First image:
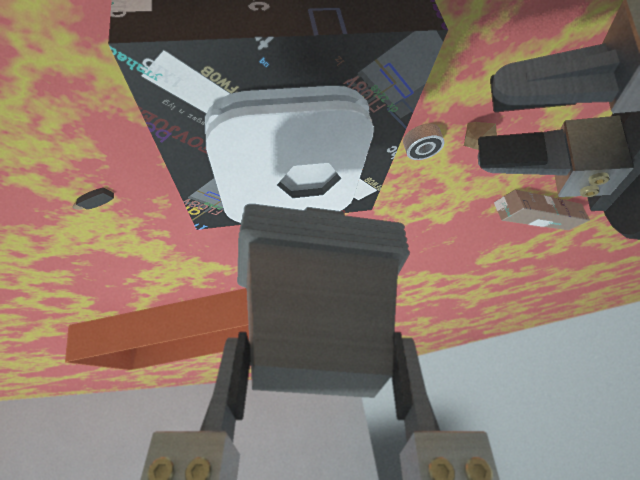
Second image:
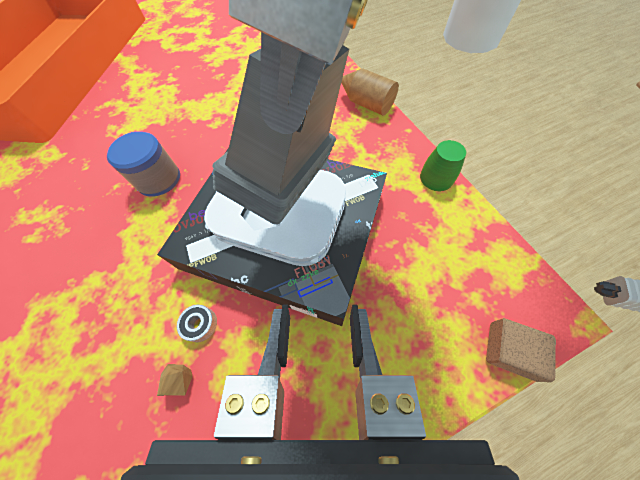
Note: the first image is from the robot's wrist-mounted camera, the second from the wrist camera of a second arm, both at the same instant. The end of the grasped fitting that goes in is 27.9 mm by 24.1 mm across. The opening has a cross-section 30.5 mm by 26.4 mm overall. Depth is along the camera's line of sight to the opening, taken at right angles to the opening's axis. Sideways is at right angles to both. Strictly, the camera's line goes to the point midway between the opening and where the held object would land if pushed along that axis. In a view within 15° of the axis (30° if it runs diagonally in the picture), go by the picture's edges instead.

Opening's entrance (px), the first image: [309, 181]
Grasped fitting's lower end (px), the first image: [319, 229]
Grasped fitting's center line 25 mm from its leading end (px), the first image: [319, 282]
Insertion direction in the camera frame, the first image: [-0.17, -0.90, 0.40]
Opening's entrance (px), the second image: [264, 210]
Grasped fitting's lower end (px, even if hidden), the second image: [275, 179]
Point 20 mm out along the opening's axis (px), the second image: [256, 189]
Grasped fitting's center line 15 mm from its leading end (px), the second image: [281, 157]
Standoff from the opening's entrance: 31.1 mm
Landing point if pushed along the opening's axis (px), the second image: [285, 213]
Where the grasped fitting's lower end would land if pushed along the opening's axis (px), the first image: [307, 165]

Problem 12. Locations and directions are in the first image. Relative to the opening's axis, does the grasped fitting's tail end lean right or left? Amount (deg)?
8° left

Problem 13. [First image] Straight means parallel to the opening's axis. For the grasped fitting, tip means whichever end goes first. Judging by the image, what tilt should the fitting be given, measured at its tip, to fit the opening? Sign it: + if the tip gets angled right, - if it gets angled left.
-8°

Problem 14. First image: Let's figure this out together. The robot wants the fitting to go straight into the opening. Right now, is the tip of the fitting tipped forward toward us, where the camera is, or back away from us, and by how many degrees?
Back away from us, 18 degrees.

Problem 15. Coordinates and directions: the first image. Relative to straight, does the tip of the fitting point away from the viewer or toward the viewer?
away

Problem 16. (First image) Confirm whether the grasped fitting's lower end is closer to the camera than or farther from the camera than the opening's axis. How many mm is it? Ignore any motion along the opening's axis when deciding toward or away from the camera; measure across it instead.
13.1 mm closer

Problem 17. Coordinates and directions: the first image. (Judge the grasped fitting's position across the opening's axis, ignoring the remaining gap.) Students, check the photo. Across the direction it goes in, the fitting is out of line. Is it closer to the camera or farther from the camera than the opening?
Closer

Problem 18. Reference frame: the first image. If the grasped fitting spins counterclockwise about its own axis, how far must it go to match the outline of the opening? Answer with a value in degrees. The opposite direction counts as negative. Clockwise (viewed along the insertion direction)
7

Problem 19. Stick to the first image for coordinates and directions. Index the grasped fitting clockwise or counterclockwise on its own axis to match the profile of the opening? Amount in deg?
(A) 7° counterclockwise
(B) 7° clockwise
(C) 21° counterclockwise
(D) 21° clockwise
A

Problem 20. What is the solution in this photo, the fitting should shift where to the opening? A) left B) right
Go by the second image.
A

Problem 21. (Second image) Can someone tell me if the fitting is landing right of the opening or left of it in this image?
It's landing right of it.
